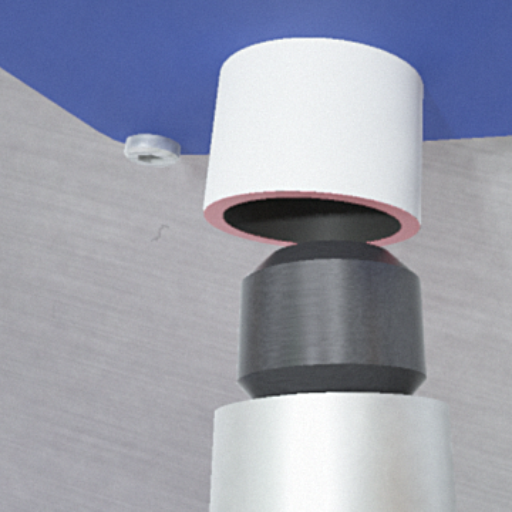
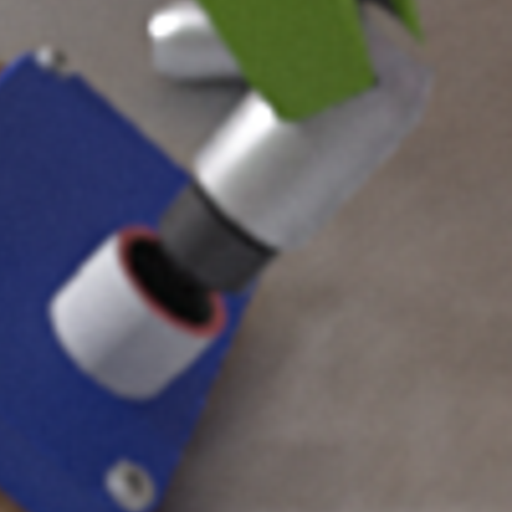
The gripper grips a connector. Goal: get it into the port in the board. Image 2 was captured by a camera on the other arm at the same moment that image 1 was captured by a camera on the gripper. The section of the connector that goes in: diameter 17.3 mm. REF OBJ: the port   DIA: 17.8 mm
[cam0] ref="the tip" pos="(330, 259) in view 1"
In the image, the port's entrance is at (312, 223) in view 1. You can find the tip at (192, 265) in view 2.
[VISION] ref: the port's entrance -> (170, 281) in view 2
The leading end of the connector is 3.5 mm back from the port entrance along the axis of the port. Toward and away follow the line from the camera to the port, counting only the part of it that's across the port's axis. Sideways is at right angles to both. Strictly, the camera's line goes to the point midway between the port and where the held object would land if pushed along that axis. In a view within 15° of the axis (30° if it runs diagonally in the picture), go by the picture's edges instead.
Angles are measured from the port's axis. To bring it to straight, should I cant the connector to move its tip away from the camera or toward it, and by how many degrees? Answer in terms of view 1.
Tip toward the camera, 4°
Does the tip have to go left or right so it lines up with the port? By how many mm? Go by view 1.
left, 2.0 mm
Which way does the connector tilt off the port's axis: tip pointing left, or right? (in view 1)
left
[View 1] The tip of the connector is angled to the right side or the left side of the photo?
It is angled to the left side.
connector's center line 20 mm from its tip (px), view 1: (333, 485)
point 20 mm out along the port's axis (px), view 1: (296, 441)
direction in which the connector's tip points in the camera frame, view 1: [-0.03, -0.88, 0.47]
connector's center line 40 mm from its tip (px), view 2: (363, 75)
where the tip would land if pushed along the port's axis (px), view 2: (177, 280)
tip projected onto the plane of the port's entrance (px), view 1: (332, 224)
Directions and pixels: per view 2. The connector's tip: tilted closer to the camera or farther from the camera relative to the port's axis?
closer
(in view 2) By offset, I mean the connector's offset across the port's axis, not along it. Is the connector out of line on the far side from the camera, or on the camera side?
On the far side from the camera, 2.0 mm.
